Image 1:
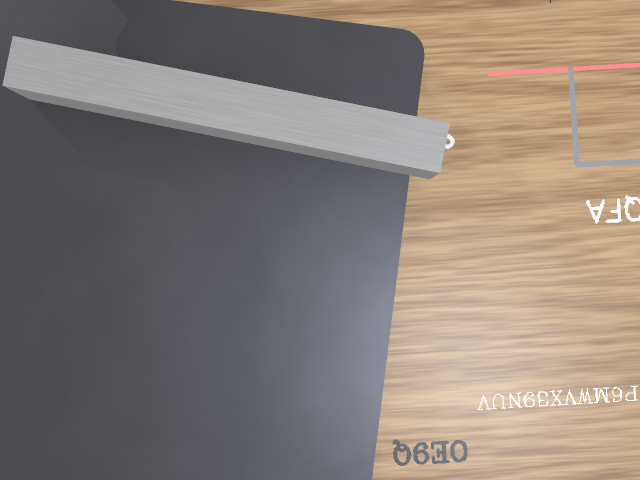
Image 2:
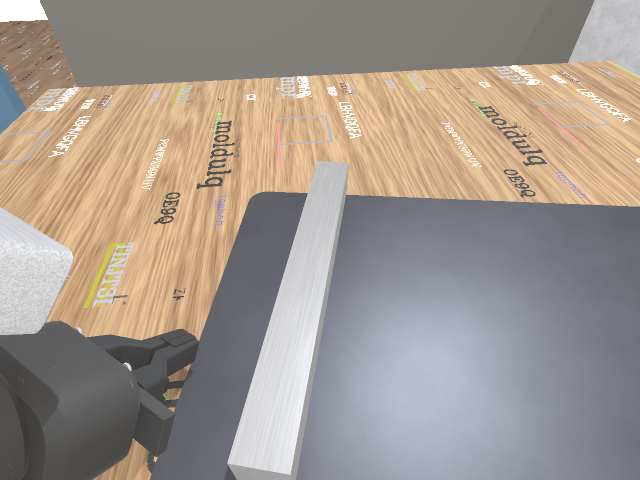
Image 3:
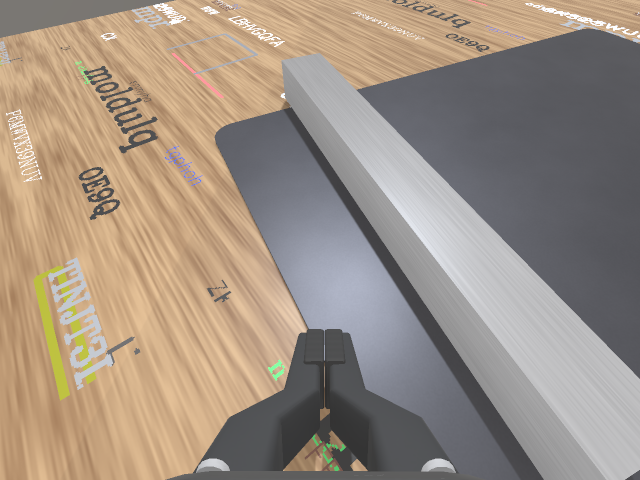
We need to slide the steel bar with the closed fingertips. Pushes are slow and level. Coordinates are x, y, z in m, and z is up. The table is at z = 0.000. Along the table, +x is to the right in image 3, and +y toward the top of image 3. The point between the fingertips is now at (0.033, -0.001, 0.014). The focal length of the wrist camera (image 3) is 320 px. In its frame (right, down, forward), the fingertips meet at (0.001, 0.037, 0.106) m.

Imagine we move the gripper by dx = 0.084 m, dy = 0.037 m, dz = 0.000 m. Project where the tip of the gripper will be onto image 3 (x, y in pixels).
(532, 258)

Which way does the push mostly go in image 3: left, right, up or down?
right

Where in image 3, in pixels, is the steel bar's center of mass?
(388, 182)

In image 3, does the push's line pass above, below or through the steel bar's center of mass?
Below it

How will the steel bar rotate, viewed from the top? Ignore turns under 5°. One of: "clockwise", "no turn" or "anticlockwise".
anticlockwise

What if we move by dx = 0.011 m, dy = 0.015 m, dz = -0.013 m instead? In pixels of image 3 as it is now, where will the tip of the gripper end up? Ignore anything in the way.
(352, 324)

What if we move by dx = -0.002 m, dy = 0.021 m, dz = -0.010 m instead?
(318, 308)
